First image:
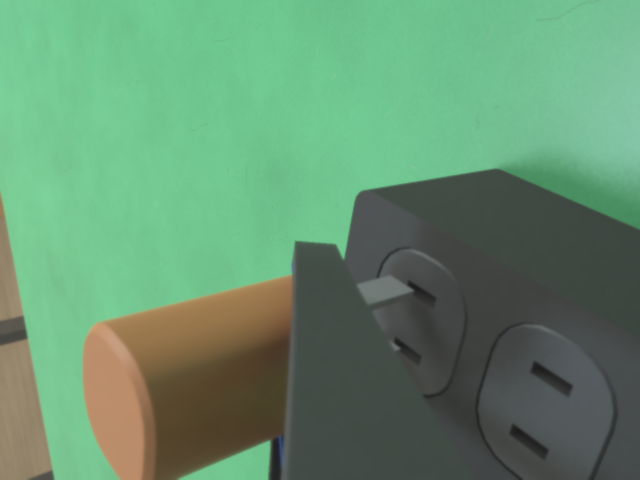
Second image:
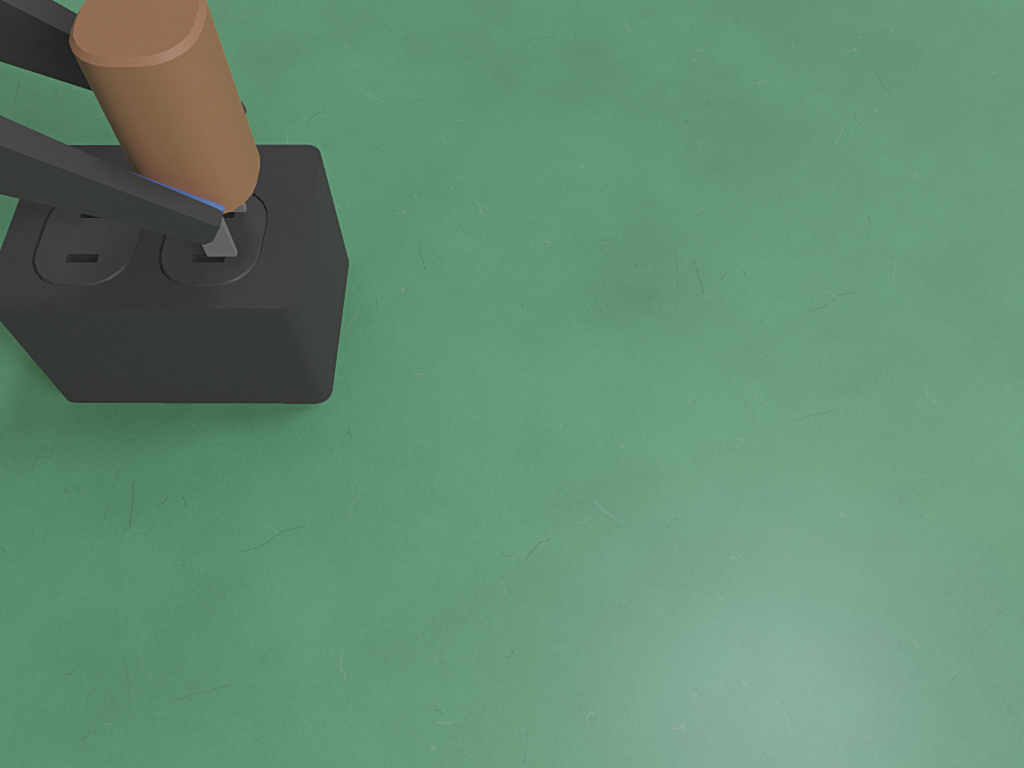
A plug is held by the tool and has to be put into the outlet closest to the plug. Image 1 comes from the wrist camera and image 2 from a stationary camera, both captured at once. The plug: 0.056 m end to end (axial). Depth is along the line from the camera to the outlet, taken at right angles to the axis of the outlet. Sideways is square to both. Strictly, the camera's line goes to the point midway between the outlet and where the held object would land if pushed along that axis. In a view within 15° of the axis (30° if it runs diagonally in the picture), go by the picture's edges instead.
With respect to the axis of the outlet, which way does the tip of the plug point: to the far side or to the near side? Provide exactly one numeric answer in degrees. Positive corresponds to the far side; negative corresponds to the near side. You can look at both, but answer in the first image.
0

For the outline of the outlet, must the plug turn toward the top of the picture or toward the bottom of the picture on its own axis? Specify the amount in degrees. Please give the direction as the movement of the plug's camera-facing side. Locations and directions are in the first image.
0°

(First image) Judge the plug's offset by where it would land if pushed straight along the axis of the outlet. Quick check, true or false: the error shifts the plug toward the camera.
False

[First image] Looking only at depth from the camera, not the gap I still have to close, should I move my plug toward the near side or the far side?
Toward the near side.

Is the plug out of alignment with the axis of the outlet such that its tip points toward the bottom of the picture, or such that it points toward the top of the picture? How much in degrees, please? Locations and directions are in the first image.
0°
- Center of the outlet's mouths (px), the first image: (413, 323)
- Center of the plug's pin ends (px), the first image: (396, 315)
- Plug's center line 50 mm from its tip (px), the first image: (152, 395)
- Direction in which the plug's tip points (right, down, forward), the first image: [0.78, -0.17, 0.61]
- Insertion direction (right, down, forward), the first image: [0.78, -0.17, 0.61]
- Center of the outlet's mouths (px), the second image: (213, 235)
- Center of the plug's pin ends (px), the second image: (227, 232)
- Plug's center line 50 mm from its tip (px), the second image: (149, 46)
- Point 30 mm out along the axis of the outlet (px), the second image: (169, 135)
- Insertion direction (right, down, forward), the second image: [0.02, 0.52, 0.86]
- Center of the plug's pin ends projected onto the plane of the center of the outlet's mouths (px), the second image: (229, 236)
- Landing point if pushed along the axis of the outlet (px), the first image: (400, 313)

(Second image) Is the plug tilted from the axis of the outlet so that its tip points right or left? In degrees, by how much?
0°
